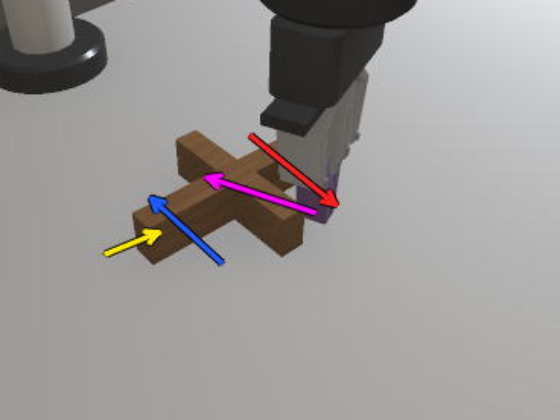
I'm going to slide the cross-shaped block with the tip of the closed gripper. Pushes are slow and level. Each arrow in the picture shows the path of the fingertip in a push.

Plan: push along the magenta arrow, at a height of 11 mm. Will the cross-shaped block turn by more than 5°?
Yes.
